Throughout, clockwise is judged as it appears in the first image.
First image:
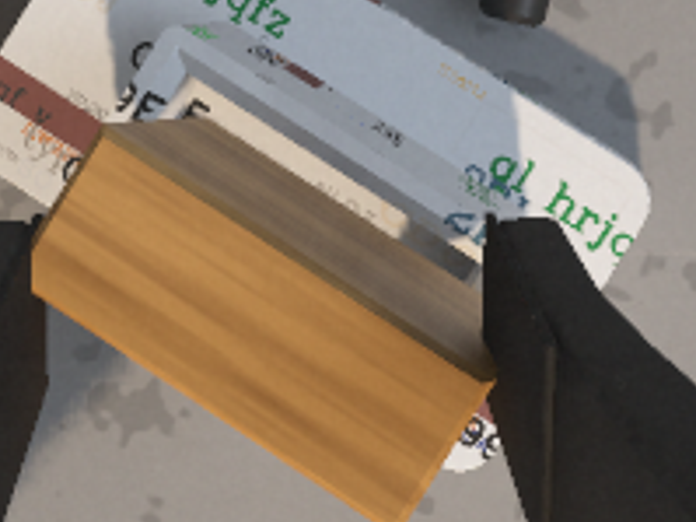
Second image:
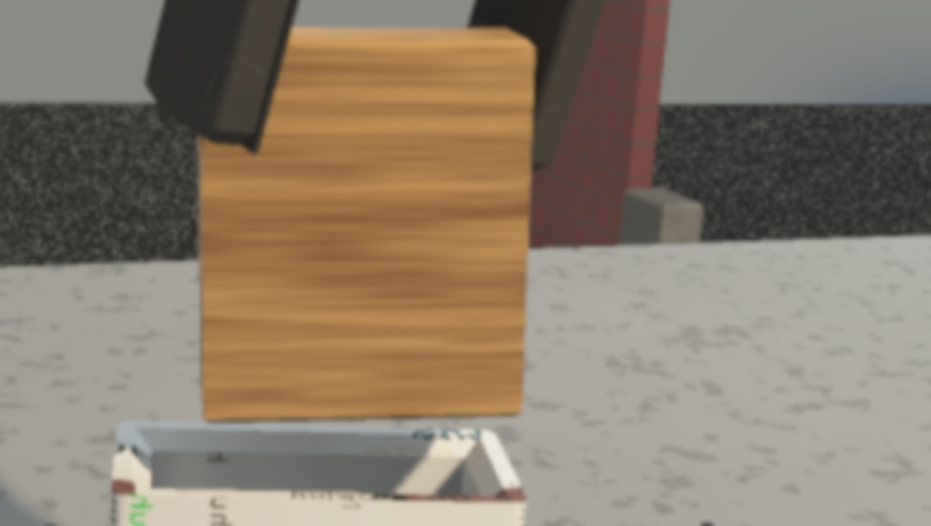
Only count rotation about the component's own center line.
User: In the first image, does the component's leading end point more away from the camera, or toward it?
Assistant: away
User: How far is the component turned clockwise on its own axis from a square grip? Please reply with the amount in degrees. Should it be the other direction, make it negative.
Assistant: +32
